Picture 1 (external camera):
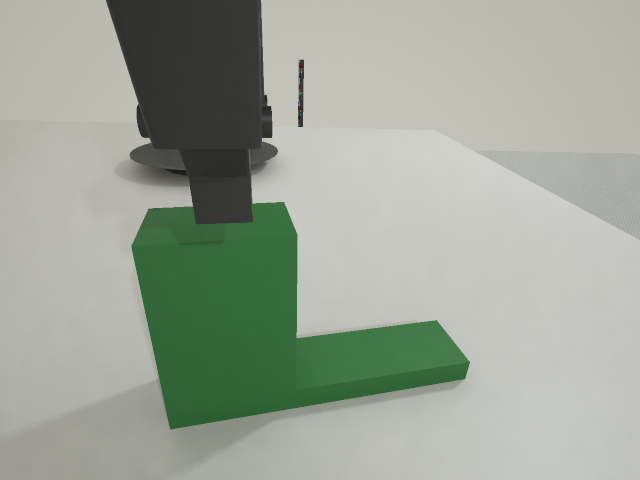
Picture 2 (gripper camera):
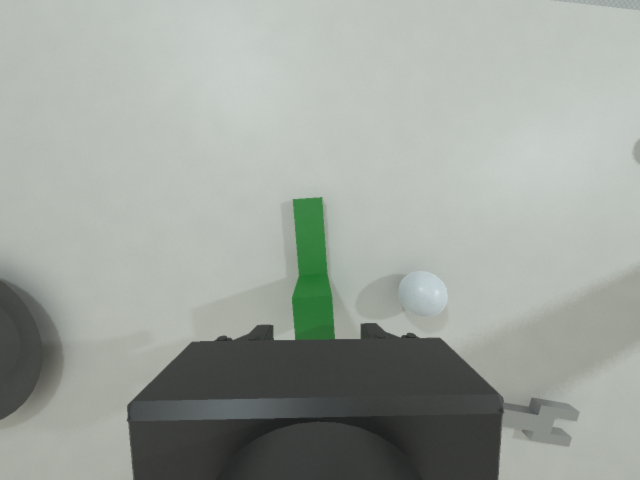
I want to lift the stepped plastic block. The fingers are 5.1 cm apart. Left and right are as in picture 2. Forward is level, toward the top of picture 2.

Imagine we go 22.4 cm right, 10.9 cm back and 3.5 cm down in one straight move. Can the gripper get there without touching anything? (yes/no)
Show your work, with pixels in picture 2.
Path of the gripper's tip: (317, 332) to (597, 439)
Height above the table: 8.5 cm to 5.0 cm
Nothing is in the way.
Answer: yes
